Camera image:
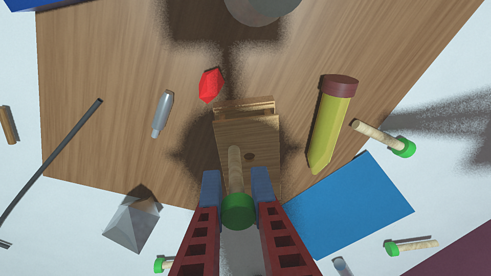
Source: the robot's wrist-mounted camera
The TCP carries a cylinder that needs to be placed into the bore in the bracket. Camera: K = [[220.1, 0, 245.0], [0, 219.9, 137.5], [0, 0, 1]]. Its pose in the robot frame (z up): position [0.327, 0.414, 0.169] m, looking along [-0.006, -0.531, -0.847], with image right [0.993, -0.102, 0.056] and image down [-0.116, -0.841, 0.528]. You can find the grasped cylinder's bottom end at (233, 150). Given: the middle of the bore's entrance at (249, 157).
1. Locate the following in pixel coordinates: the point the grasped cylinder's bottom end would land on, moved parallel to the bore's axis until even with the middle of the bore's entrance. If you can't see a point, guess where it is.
(233, 148)
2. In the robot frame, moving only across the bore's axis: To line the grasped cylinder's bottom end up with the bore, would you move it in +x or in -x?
+x
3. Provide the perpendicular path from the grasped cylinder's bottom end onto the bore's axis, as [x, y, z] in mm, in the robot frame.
[10.6, -10.0, 0.0]
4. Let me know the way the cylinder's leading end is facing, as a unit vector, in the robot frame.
[-0.03, -0.07, -1.00]
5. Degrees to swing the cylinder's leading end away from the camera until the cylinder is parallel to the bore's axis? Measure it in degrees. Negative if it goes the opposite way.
-4
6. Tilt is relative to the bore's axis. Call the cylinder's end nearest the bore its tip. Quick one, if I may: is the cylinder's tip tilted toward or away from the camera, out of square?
Away
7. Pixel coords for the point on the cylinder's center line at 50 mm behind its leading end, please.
(237, 198)
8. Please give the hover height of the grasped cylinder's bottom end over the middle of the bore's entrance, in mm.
2.1 mm
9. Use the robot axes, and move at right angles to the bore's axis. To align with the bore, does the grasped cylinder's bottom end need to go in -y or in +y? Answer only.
-y
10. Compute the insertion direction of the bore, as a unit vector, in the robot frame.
[0.00, 0.00, -1.00]
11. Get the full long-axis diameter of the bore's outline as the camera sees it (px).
12 px
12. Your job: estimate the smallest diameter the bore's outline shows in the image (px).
10 px
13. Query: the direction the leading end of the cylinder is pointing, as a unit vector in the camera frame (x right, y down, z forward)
[-0.08, -0.47, 0.88]
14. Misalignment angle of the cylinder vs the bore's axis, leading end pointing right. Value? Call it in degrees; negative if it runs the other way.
-2
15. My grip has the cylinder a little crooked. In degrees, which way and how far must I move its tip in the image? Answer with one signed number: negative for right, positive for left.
-2°
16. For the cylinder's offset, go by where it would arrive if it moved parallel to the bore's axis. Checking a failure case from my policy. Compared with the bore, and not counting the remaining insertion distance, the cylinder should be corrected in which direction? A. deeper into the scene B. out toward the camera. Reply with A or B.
A
